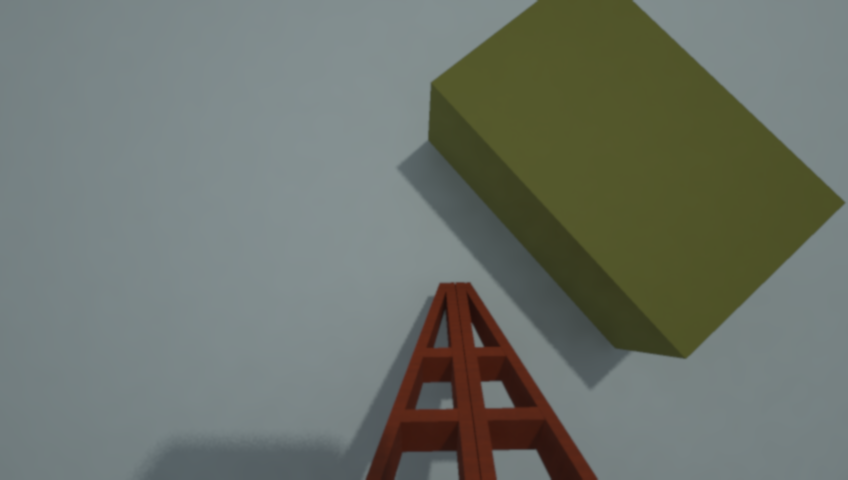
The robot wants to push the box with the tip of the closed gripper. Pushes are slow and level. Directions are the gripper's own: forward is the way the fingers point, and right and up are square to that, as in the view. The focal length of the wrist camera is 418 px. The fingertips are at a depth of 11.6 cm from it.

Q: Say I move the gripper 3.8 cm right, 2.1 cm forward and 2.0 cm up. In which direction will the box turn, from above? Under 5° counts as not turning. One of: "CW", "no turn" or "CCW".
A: no turn

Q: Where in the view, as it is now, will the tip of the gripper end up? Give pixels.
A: [582, 187]

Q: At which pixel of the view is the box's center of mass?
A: [603, 166]

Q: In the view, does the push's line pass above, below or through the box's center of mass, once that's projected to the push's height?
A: Through it

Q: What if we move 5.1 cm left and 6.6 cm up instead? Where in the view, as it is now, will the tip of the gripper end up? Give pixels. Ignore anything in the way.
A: [193, 27]
